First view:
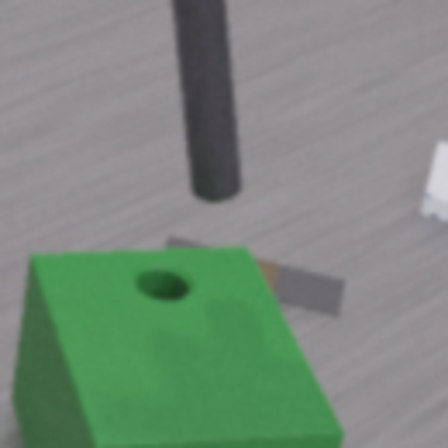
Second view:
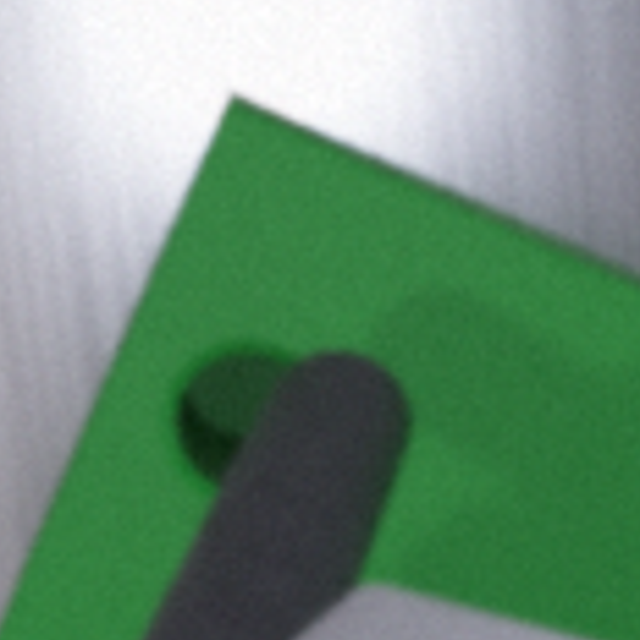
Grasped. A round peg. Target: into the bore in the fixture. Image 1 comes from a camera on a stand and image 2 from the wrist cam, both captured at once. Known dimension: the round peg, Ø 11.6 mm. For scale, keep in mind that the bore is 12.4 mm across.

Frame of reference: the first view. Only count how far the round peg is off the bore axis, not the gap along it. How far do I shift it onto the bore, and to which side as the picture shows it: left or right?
8.2 mm to the left
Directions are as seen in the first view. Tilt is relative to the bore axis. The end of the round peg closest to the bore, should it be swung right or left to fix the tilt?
It should be swung left.
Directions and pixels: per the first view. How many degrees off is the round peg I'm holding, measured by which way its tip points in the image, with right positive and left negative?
13°
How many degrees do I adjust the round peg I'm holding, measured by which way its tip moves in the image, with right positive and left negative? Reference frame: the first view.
-13°
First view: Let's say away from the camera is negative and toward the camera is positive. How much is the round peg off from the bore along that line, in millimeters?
+2.0 mm
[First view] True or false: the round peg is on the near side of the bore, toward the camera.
True
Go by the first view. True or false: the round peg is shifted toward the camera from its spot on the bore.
True
